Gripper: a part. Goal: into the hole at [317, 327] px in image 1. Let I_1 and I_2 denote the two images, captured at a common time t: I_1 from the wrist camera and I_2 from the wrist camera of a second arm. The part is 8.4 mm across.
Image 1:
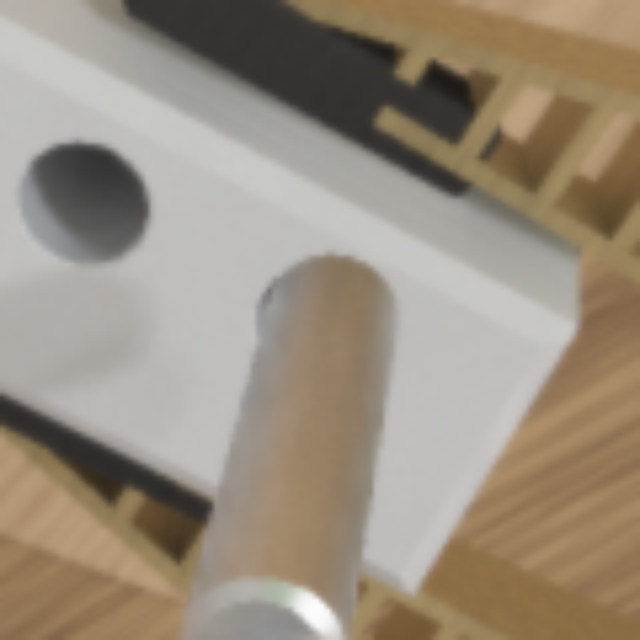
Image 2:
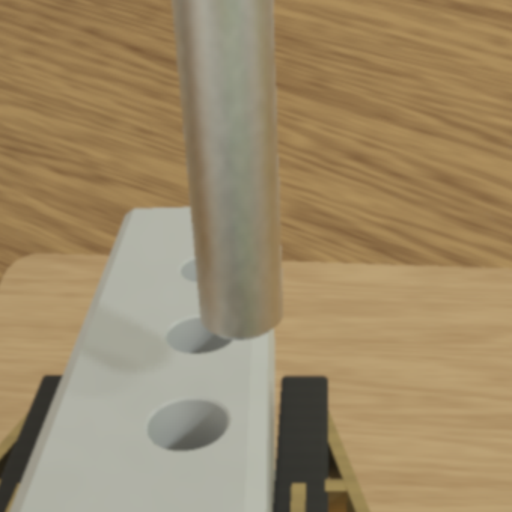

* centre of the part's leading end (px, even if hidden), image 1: (334, 311)
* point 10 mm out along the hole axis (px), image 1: (304, 385)
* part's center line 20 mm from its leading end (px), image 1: (306, 442)
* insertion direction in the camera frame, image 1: [-0.04, -0.47, 0.88]
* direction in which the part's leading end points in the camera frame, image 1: [-0.04, -0.47, 0.88]
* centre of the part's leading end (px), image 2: (242, 321)
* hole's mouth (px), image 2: (187, 422)
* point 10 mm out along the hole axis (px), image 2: (179, 344)
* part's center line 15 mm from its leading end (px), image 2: (234, 185)
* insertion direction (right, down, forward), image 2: [0.00, 0.88, 0.47]
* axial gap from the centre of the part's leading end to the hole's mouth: 11.8 mm
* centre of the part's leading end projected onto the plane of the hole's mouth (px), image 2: (248, 414)
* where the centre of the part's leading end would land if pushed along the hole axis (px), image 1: (348, 244)
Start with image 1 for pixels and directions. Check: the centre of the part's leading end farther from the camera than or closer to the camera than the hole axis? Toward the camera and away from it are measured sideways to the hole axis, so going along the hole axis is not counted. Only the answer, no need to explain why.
closer
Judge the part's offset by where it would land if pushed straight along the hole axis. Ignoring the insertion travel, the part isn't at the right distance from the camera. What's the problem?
It's too close to the camera.
